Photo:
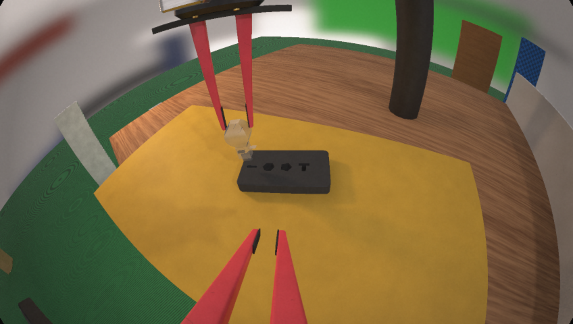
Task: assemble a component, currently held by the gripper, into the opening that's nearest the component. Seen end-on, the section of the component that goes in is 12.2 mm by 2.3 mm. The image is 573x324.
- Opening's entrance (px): [251, 166]
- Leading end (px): [247, 160]
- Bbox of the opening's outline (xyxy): [246, 165, 257, 167]
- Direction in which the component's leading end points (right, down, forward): [0.15, 0.74, 0.66]
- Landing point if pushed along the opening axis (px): [249, 166]
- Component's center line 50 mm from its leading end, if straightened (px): [238, 127]

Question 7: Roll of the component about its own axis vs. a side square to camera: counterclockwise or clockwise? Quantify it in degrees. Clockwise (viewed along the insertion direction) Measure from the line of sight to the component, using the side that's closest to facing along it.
Can't tell exactly from this view: probably between 40.0° clockwise and 3.0° clockwise. I'd look again from closer, or from another side.

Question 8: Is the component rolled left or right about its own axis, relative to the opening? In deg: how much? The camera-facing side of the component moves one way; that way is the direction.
Can't tell exactly from this view: somewhere between 14.0° left and 23.0° right. A closer look or another angle would help.

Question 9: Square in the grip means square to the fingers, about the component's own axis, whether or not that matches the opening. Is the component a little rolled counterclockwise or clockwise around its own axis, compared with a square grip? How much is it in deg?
Unclear from this view: somewhere between 28.0° clockwise and 9.0° counterclockwise. I'd look again from closer, or from another side.

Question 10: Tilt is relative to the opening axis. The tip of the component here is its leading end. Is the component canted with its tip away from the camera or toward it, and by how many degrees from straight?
Tip toward the camera, 2.9°

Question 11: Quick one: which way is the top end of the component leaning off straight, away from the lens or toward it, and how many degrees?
Away from the lens, 2.9°
